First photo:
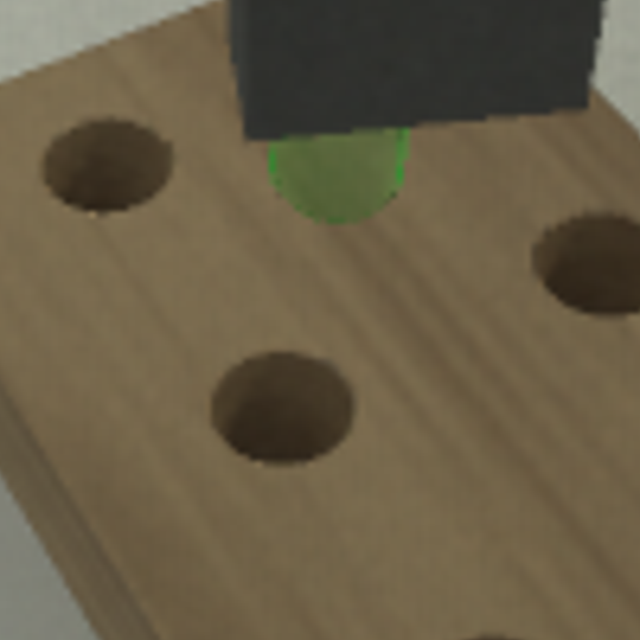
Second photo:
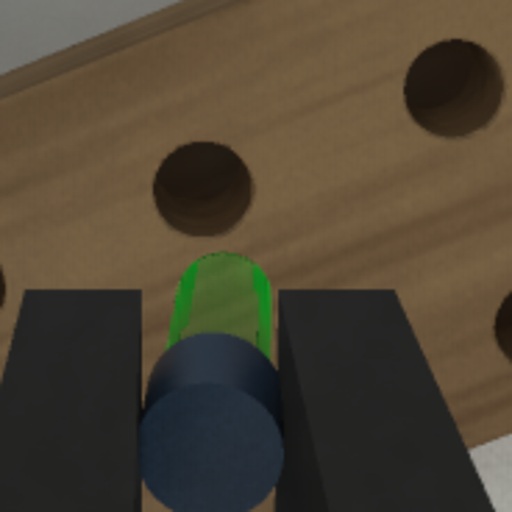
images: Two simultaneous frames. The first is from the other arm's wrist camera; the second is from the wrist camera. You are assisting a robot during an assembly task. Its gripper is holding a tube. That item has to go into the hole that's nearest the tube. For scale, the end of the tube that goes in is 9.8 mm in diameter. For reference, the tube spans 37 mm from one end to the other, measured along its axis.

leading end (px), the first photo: [335, 175]
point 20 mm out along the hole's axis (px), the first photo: [284, 242]
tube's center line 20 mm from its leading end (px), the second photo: [217, 369]
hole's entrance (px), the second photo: [203, 190]
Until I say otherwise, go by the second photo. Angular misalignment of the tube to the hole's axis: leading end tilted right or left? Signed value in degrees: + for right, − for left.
+6
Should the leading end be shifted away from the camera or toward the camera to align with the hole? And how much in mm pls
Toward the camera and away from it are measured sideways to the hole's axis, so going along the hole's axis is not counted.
3.9 mm toward
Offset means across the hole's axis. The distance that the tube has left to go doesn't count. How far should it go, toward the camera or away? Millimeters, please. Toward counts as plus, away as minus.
+3.9 mm
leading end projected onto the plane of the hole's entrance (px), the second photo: [208, 221]
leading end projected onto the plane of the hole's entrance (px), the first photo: [327, 393]
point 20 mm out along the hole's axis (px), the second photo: [214, 241]
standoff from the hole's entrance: 26.1 mm
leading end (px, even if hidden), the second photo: [224, 294]
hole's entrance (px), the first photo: [281, 404]
